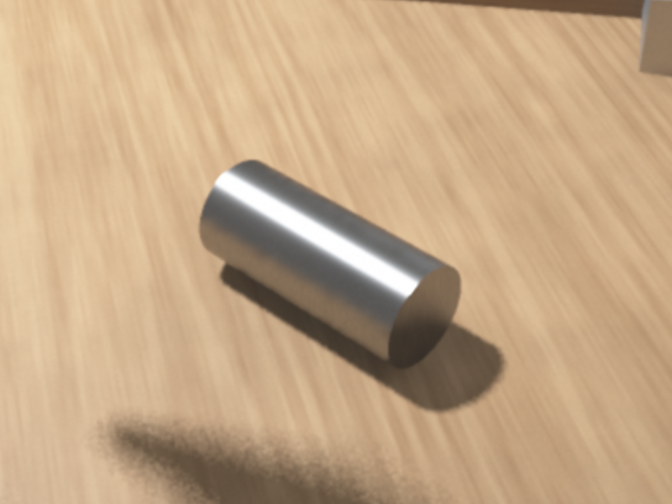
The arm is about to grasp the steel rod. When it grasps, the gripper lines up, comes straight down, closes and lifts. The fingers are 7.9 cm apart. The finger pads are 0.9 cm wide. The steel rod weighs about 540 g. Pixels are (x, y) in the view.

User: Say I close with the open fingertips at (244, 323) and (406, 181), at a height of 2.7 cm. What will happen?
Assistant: It slips out of the fingers as they lift.
